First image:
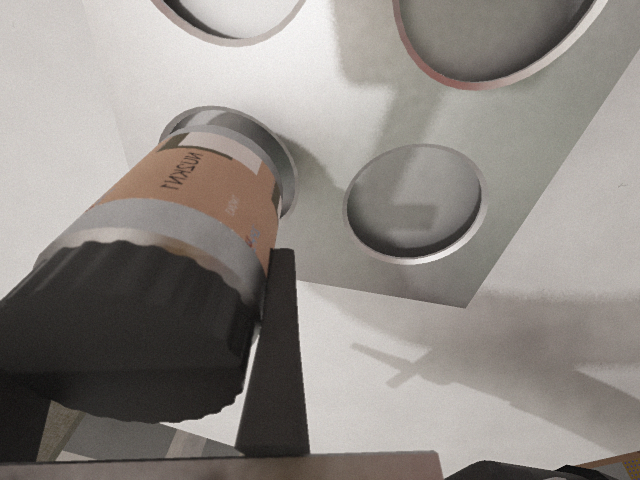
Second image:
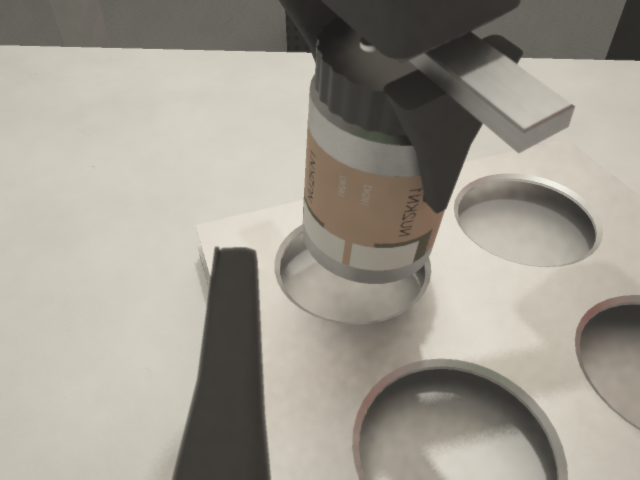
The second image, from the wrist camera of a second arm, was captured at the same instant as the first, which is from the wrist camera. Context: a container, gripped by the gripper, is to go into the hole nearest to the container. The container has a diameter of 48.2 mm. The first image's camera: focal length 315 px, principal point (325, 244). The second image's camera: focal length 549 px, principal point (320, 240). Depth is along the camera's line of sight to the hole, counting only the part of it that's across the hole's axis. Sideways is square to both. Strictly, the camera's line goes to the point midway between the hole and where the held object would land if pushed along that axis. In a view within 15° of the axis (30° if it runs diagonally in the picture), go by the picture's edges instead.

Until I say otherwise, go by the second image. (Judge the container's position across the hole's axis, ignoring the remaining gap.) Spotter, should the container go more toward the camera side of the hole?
Yes
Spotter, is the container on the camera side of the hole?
No
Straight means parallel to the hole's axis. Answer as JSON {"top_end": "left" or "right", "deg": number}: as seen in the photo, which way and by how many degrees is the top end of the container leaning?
{"top_end": "right", "deg": 4}
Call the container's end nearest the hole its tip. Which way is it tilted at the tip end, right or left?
left
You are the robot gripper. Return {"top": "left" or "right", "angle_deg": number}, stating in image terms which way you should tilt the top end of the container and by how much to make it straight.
{"top": "left", "angle_deg": 4}
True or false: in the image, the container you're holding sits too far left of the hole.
False
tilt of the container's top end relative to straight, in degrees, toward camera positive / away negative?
+5°
